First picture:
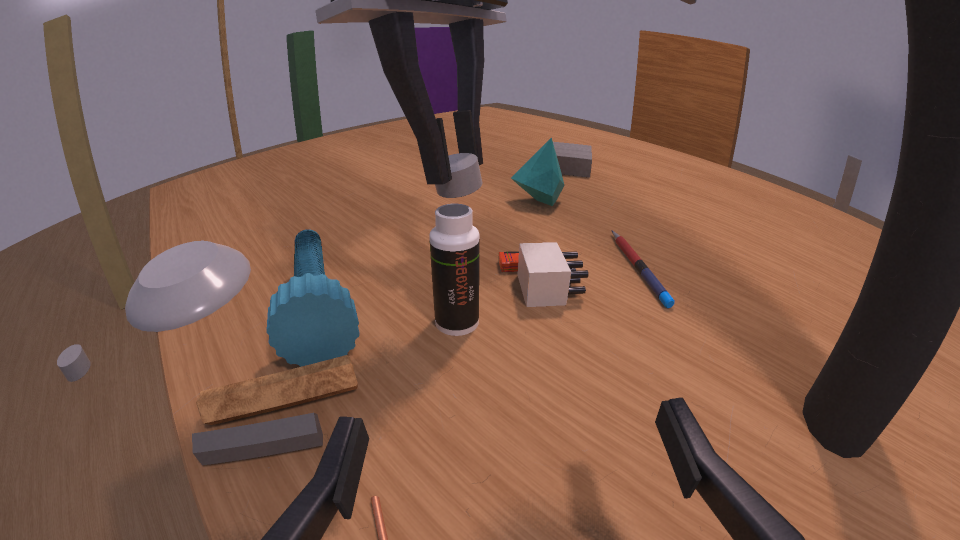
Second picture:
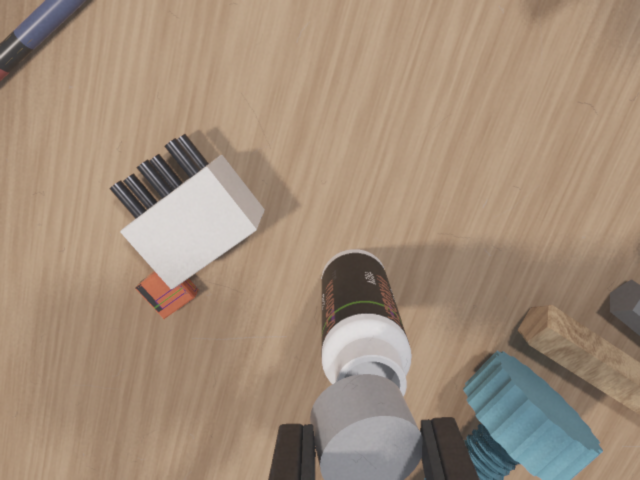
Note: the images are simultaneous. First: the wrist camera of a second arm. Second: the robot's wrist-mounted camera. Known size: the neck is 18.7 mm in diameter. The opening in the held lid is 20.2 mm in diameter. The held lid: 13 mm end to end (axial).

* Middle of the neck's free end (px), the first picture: (453, 210)
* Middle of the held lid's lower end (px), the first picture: (459, 187)
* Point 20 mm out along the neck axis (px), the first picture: (452, 172)
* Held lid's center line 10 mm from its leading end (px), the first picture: (455, 169)
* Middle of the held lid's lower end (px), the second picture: (357, 411)
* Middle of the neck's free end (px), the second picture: (371, 386)
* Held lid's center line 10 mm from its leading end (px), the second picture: (368, 444)
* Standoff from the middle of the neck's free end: 11.2 mm
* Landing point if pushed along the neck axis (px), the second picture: (354, 384)
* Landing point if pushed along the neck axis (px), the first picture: (459, 207)
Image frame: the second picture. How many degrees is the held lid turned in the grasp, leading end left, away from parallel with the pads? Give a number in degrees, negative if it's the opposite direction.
10.9
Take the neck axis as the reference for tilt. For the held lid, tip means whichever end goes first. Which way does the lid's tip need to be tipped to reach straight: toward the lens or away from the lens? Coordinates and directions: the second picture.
Away from the lens, by 7.7°.
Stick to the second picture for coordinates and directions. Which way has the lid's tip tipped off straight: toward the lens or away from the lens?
Toward the lens, by 7.7°.
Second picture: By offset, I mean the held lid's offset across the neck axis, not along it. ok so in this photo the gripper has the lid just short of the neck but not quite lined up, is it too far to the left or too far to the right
too far to the left
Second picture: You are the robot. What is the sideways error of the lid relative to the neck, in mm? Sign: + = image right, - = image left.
-4.2 mm
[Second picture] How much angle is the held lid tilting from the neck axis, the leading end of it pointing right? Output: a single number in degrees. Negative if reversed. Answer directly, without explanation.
-9.5
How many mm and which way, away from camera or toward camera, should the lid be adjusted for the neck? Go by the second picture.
1.4 mm away from the camera.
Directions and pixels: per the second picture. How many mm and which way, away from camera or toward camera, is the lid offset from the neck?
1.4 mm toward the camera.
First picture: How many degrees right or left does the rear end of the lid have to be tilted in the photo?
11.1° right.
